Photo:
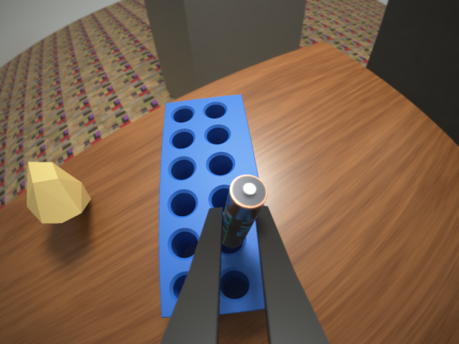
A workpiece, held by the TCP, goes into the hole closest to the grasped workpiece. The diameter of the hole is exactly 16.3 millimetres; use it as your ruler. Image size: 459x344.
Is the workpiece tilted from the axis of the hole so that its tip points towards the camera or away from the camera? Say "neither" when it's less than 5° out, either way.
neither
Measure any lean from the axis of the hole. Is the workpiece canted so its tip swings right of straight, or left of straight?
Left
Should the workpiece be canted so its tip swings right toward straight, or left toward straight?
Right
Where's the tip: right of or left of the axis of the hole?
right
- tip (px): (231, 235)
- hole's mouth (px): (229, 239)
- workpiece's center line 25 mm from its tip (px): (238, 217)
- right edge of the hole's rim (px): (243, 237)
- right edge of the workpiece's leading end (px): (244, 234)
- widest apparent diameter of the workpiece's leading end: 26 px
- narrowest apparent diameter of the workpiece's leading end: 24 px
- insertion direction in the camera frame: [0.02, 0.52, 0.85]
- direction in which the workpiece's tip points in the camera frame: [-0.14, 0.55, 0.82]
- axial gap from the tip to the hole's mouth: 6 mm
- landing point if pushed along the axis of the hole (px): (232, 238)
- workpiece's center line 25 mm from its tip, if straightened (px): (229, 219)
